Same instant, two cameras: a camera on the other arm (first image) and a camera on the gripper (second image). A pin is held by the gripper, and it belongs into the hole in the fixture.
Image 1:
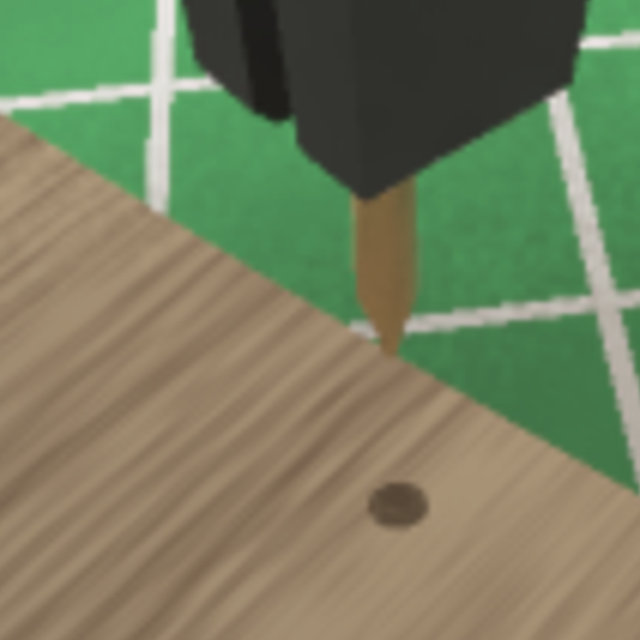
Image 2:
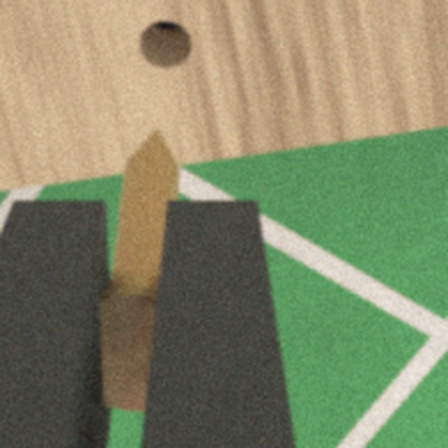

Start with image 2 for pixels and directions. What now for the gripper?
It's lined up and straight, so push it straight in.

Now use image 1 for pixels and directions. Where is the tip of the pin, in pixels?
[390, 356]

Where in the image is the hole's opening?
[398, 505]

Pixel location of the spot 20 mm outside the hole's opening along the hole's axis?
[387, 310]

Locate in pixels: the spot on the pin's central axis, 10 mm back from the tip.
[385, 247]

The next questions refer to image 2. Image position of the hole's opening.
[165, 44]

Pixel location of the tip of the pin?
[156, 133]

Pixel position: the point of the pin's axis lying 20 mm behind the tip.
[142, 269]

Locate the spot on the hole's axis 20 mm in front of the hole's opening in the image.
[153, 160]

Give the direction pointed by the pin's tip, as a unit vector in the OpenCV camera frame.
[0.00, -0.48, 0.88]

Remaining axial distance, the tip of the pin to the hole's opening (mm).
16 mm

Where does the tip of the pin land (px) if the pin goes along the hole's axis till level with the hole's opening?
[165, 45]

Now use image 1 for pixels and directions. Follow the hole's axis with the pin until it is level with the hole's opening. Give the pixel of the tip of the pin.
[399, 505]
